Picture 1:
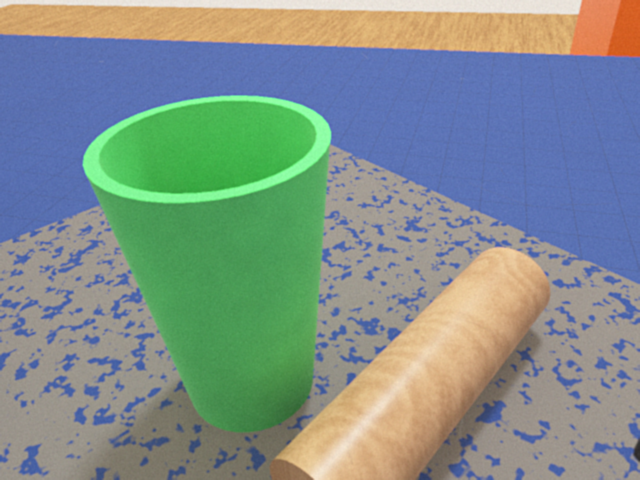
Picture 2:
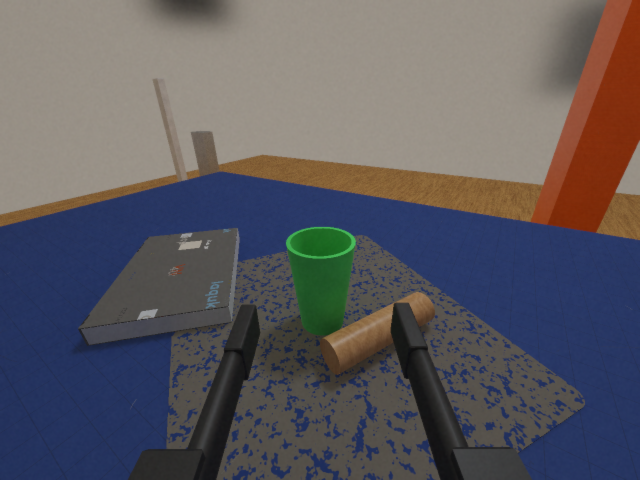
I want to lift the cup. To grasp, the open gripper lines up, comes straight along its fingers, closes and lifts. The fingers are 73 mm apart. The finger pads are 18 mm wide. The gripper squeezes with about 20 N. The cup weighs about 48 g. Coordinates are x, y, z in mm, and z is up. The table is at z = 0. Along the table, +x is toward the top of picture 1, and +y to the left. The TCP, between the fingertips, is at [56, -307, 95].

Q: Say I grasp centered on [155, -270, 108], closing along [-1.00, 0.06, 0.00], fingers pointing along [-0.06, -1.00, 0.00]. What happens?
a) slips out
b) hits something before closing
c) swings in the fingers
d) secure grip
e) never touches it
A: e
